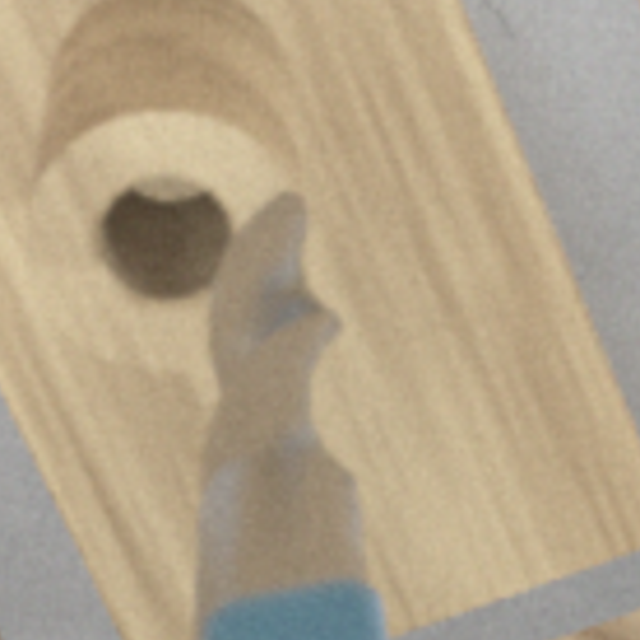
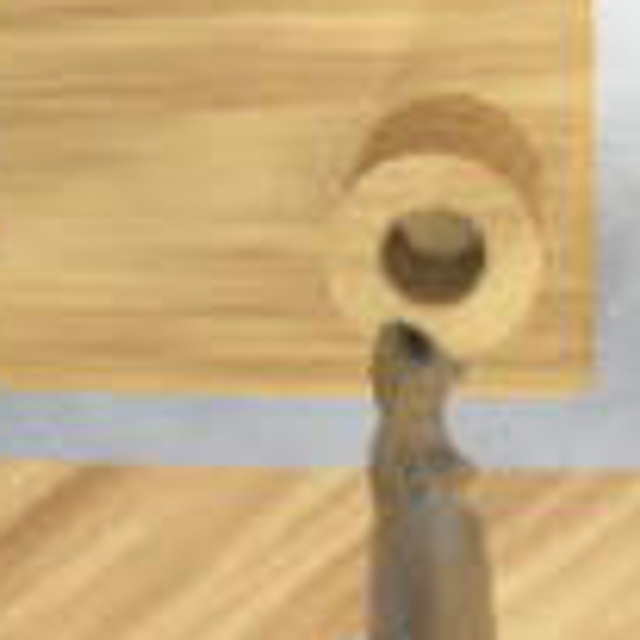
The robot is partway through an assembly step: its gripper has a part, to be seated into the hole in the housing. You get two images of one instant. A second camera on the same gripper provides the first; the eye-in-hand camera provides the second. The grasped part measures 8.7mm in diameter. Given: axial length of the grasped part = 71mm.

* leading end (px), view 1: [274, 247]
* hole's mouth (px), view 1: [166, 243]
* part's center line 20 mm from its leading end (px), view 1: [276, 367]
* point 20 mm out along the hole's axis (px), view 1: [162, 384]
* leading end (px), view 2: [417, 352]
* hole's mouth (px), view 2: [432, 259]
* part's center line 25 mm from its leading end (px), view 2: [422, 462]
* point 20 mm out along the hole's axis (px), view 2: [417, 330]
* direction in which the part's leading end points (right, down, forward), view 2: [0.04, -0.20, 0.98]
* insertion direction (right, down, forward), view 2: [0.13, -0.19, 0.97]
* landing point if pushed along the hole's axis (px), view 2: [421, 336]
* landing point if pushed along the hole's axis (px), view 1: [272, 220]
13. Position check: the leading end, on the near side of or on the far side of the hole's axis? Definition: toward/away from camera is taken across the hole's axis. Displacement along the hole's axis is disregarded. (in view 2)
far side
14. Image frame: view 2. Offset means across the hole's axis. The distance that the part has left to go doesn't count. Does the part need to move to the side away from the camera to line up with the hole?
No
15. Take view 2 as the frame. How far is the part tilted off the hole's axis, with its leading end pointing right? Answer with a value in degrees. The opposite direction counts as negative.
-5
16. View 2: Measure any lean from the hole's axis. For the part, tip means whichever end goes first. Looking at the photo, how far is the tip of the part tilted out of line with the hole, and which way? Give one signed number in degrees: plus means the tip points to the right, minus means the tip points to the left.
-5°
